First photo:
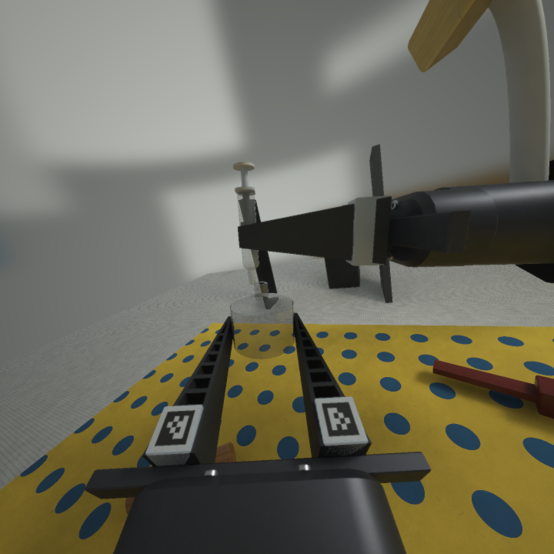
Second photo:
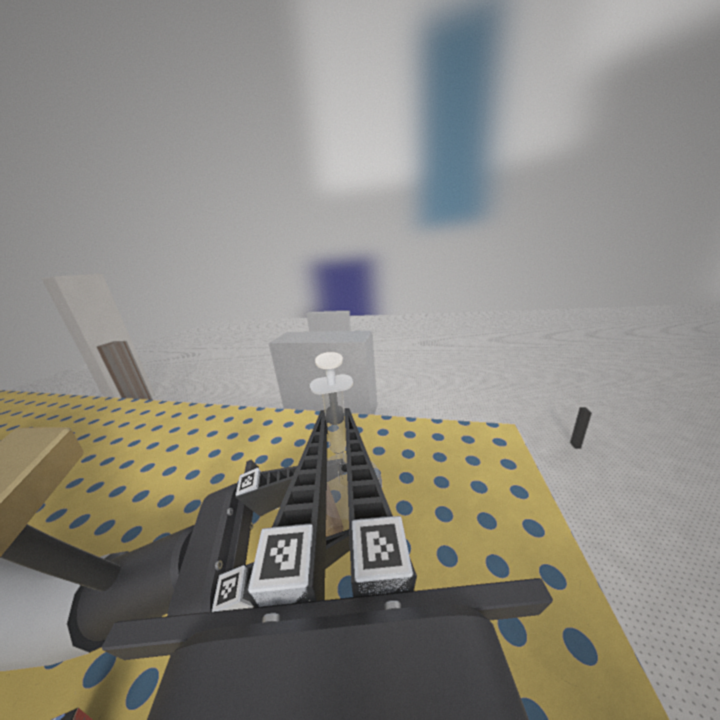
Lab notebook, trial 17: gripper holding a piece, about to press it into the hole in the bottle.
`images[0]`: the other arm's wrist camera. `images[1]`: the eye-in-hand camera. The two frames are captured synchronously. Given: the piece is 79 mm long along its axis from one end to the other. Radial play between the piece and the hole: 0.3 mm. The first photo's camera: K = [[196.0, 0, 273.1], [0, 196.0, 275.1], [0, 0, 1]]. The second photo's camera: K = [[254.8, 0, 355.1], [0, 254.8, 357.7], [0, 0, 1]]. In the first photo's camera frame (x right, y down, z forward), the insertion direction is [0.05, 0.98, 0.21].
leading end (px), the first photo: (252, 284)
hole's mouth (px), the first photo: (260, 283)
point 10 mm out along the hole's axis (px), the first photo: (259, 270)
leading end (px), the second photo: (340, 460)
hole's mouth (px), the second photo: (345, 467)
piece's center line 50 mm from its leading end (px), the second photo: (333, 403)
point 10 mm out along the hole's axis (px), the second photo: (344, 457)
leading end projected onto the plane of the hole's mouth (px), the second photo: (340, 460)
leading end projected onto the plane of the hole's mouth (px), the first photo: (252, 284)
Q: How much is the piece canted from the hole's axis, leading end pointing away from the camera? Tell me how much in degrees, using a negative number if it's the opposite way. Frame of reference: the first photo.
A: 0.6
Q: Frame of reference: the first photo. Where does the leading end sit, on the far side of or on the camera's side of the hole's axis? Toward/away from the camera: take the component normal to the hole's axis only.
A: camera's side
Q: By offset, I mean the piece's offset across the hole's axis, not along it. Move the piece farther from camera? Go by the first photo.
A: Yes
